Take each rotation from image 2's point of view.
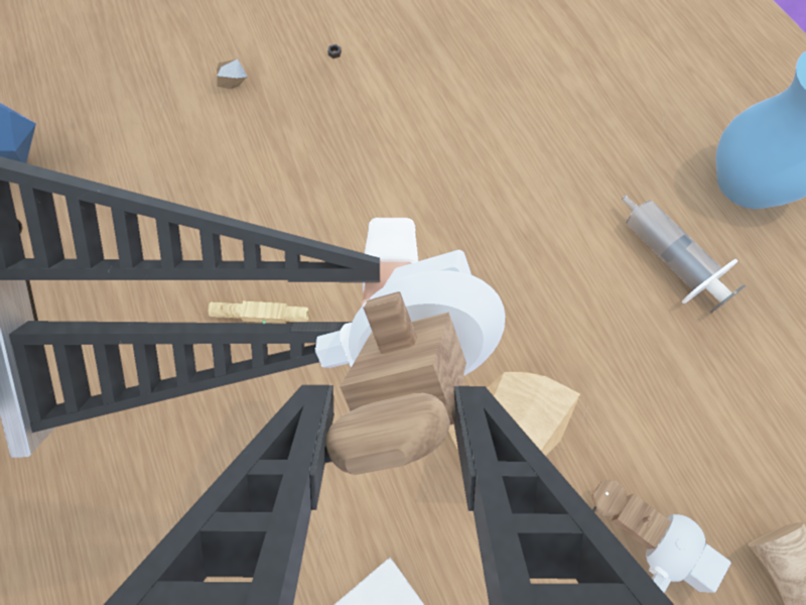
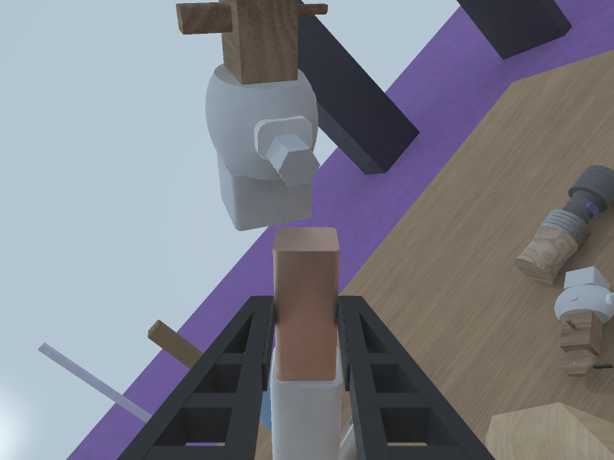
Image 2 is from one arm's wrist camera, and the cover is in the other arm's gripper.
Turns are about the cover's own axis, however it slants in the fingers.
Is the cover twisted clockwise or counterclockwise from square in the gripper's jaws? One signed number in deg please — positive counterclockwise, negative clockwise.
21
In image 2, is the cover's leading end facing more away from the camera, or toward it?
Away
